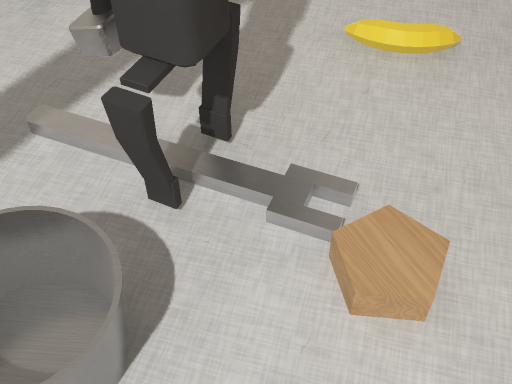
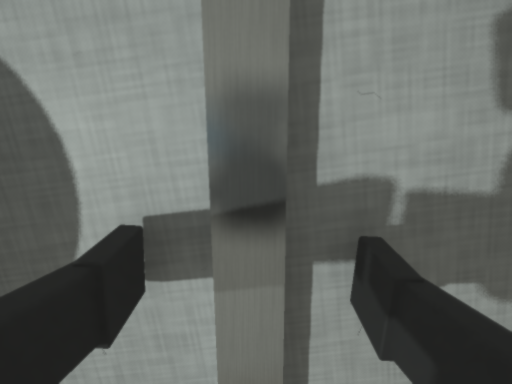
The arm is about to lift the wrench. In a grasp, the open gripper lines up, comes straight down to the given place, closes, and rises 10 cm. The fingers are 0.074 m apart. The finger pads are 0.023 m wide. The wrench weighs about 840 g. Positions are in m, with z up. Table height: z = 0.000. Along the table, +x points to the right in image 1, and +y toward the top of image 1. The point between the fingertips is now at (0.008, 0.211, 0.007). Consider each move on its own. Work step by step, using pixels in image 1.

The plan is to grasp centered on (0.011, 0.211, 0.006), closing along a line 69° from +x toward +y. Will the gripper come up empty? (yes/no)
Open fingertips: (175, 199) and (214, 137)
Their height above the table: 0.006 m
Way in: clear.
The fingers overlap it by 0.008 m from their tips.
Width at the pads: 0.024 m
Once gripped, the pads press on it head-on.
Weight: about 840 g
Center of mass: (192, 165), 0.003 m horizontally from the middle of where it's gripped
The pads can hold that.
Answer: no

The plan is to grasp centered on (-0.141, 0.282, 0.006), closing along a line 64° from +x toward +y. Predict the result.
Open fingertips: (1, 135) and (57, 87)
Their height above the table: 0.006 m
Way in: clear.
The fingers overlap it by 0.008 m from their tips.
They only catch its edge, so the first finger pushes it aside.
Answer: A finger catches its edge, and pushes it aside.

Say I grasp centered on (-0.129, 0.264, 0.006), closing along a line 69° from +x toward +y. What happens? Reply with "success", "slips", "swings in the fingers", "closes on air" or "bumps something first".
Open fingertips: (12, 151) and (62, 98)
Their height above the table: 0.006 m
Way in: clear.
The fingers overlap it by 0.008 m from their tips.
Width at the pads: 0.023 m
Once gripped, the pads press on it head-on.
Weight: about 840 g
Center of mass: (192, 165), 0.148 m horizontally from the middle of where it's gripped
That's more twist than the pads can resist.
Answer: swings in the fingers
